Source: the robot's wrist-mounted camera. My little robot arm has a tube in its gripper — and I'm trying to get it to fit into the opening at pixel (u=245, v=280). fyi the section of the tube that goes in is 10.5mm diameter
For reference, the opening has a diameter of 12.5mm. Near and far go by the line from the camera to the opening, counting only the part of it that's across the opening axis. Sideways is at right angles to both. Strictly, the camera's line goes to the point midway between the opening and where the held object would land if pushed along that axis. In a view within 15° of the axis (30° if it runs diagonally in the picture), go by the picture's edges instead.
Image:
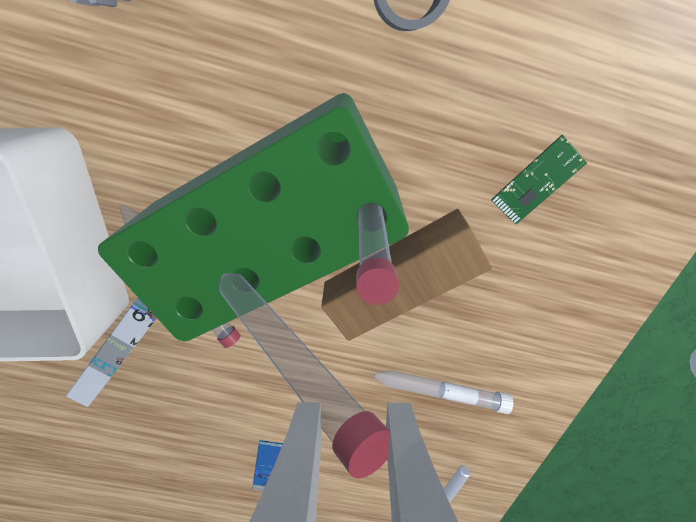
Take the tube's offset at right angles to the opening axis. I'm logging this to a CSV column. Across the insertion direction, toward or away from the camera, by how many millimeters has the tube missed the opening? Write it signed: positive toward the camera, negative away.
8.1

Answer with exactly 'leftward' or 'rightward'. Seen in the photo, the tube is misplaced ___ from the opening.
leftward

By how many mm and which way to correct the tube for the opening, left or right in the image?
8.1 mm right

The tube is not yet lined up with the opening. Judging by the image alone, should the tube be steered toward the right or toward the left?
Toward the right

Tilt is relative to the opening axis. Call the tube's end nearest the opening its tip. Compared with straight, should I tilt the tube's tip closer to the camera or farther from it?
Closer to the camera.

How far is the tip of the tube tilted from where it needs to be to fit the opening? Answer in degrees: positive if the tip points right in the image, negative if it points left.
-28°

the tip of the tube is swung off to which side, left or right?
left

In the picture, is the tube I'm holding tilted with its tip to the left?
Yes
